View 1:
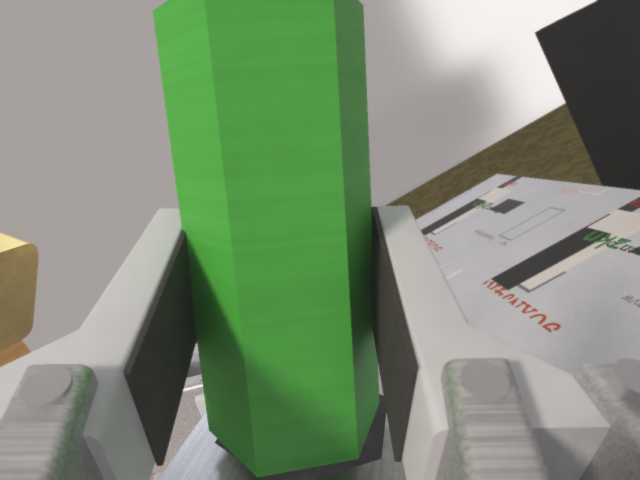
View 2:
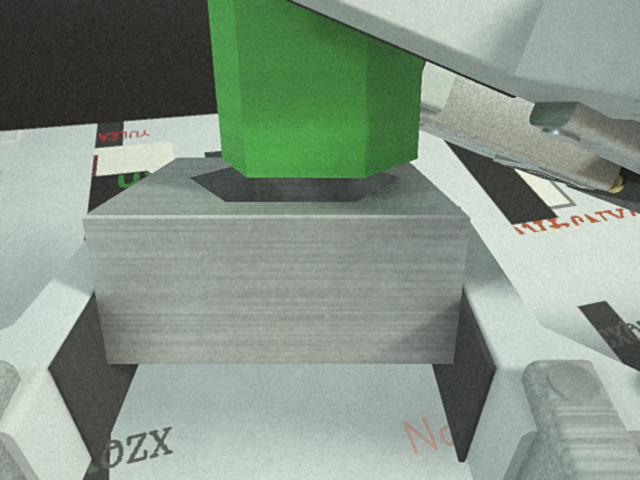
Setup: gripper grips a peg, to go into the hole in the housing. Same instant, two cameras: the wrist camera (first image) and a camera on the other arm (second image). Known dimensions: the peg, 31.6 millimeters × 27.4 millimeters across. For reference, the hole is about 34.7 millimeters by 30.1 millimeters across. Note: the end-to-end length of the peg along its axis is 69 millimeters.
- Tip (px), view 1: (296, 416)
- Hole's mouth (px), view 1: (305, 418)
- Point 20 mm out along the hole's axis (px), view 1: (297, 323)
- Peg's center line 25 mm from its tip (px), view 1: (285, 286)
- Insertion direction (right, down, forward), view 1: [0.07, 0.97, 0.24]
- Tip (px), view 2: (317, 159)
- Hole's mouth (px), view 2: (295, 177)
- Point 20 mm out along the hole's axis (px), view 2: (293, 45)
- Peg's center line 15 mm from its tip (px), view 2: (315, 58)
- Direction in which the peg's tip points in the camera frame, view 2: [0.02, 0.94, 0.34]
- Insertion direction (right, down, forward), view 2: [0.00, 0.94, 0.34]
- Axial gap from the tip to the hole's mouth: 3.2 mm
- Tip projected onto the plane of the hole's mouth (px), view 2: (317, 178)
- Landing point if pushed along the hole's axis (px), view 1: (298, 431)

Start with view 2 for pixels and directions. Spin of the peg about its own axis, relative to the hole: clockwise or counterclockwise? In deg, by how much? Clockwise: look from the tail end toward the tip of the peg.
7° clockwise

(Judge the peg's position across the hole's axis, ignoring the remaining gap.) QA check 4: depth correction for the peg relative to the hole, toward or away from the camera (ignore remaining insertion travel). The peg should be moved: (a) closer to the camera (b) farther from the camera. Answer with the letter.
b

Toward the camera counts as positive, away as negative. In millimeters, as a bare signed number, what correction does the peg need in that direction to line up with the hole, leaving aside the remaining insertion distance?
-0.7

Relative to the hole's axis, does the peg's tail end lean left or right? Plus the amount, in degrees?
1° left

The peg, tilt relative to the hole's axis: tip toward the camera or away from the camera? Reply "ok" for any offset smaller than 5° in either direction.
ok

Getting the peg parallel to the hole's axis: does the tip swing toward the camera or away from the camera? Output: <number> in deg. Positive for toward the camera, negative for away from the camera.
0

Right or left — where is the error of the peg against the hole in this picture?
Right

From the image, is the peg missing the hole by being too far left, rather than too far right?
No
